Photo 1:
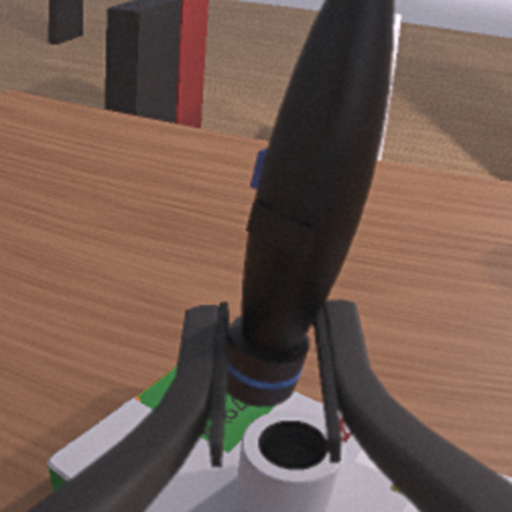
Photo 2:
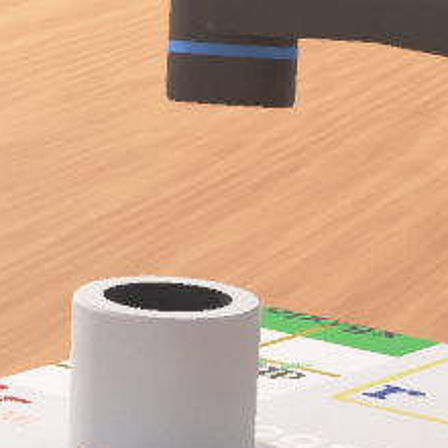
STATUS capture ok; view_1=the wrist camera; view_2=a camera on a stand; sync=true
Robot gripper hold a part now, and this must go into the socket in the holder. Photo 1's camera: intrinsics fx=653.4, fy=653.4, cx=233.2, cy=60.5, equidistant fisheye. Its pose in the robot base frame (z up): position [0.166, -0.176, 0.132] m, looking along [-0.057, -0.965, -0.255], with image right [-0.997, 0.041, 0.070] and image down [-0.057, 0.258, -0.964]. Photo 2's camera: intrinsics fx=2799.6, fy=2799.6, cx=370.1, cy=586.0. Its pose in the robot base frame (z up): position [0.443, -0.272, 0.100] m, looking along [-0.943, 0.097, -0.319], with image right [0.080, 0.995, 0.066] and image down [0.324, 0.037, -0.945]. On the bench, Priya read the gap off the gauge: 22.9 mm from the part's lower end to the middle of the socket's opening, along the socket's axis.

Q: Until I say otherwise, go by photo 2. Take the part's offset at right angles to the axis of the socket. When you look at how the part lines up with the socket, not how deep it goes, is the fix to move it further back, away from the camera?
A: Yes

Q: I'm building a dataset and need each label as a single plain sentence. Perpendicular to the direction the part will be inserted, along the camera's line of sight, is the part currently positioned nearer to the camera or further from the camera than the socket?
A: It is positioned nearer to the camera.

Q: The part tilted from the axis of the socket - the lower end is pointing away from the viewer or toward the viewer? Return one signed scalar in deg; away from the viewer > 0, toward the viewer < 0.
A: -7

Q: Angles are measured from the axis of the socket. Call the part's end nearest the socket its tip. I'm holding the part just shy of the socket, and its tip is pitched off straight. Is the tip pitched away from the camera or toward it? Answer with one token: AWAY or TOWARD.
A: TOWARD

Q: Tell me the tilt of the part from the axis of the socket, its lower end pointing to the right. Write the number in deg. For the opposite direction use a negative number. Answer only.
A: 0

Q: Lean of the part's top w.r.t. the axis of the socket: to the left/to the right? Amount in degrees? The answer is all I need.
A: 0 degrees

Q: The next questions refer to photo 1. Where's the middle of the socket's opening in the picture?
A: (293, 444)

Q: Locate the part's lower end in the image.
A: (256, 381)

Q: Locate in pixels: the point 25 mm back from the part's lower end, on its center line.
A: (291, 264)

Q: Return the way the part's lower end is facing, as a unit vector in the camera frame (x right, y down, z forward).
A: [-0.20, 0.95, 0.25]

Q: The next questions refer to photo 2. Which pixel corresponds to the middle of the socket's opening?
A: (167, 296)

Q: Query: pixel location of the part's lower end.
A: (230, 103)

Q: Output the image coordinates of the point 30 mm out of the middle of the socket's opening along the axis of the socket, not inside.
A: (180, 18)

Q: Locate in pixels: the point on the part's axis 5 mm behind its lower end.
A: (232, 54)

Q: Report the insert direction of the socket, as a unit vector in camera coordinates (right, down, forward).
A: [-0.07, 0.95, 0.32]

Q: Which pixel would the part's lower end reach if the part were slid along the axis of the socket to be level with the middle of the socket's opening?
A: (219, 320)

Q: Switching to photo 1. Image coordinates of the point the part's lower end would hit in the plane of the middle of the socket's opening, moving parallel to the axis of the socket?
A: (245, 464)
